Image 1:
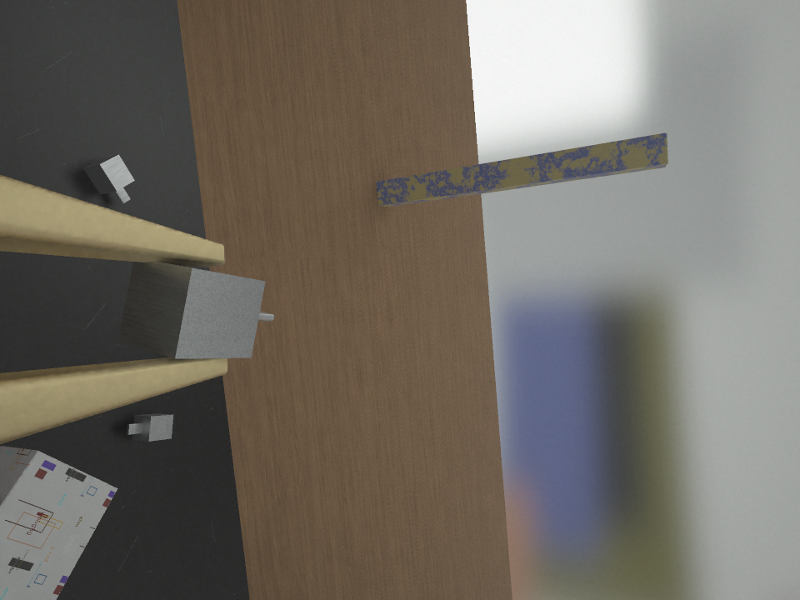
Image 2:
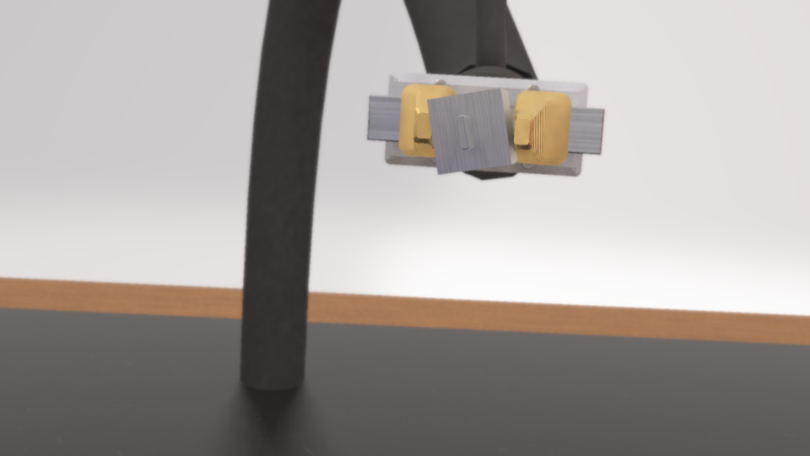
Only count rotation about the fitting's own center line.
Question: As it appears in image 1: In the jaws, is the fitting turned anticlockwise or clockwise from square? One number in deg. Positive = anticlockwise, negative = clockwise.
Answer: -12

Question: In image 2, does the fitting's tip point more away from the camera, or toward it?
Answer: Toward

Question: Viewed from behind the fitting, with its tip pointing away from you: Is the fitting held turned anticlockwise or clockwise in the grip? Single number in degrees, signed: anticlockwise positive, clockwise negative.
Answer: -12
